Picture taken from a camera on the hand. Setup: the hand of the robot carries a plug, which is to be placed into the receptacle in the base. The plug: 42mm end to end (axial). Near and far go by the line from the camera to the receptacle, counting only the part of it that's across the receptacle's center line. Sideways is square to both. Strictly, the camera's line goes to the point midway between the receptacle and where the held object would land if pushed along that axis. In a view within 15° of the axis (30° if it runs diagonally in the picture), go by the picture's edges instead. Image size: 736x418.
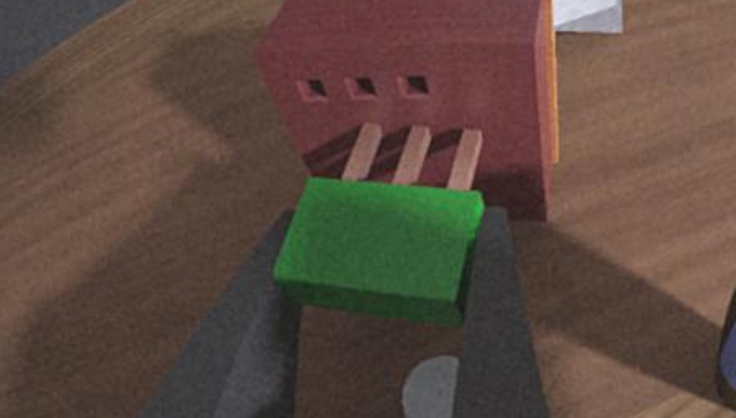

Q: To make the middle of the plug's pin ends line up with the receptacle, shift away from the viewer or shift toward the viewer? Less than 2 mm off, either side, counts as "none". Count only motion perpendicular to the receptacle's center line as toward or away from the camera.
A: Toward
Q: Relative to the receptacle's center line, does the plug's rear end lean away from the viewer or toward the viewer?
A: Away
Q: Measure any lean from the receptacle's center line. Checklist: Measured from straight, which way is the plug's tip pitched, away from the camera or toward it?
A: The tip is pitched 4° toward the camera.
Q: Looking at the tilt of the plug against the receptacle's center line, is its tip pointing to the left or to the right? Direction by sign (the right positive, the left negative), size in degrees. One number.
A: 3
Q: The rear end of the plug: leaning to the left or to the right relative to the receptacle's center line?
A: Left
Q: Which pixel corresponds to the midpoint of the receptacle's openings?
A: x=361, y=88
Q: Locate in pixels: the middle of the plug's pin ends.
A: x=421, y=131
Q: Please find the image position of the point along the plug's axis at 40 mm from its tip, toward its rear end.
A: x=370, y=295
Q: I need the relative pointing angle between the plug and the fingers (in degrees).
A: 7°
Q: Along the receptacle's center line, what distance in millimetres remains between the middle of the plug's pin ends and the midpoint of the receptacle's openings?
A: 1.3 mm
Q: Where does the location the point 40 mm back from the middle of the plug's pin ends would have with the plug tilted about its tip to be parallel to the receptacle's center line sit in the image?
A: x=383, y=292
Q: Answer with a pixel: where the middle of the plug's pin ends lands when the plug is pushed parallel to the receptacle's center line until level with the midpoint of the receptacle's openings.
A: x=423, y=127
